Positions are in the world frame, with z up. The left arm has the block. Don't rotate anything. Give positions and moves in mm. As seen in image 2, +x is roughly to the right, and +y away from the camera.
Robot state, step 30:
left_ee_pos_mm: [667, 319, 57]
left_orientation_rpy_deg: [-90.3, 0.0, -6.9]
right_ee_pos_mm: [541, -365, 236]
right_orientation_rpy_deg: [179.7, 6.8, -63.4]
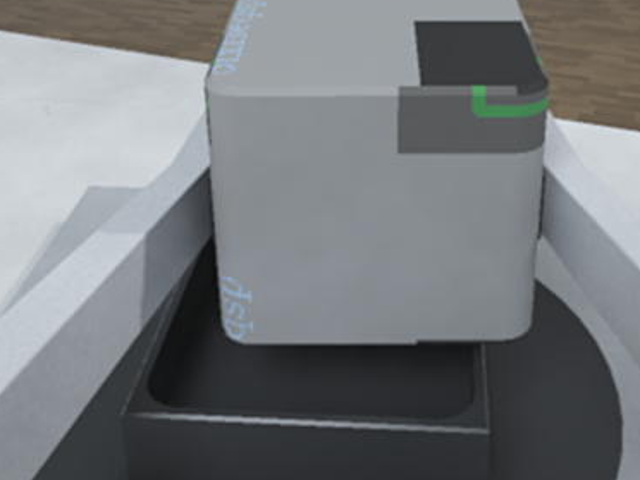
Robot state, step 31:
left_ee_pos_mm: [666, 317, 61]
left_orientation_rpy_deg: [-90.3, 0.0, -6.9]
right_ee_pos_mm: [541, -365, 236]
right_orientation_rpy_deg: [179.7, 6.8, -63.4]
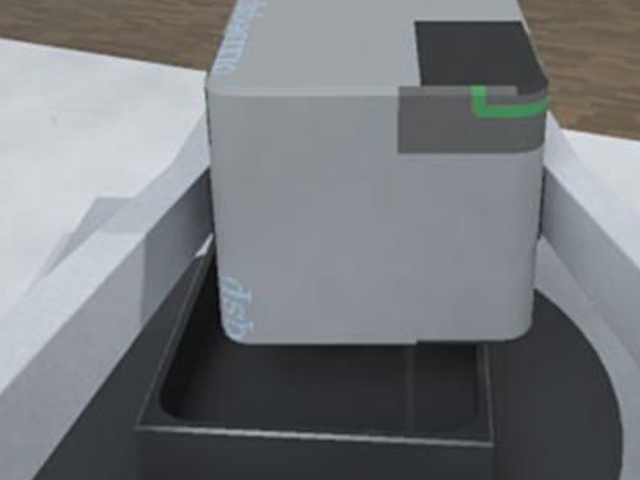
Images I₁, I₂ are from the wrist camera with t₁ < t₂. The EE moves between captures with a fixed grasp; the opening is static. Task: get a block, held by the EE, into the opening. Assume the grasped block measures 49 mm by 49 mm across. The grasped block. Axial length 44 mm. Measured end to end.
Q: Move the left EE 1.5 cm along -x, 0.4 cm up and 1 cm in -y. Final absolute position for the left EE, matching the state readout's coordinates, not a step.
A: [651, 307, 65]

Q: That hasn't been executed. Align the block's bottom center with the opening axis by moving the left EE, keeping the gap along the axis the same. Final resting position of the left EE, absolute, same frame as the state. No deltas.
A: [657, 312, 61]
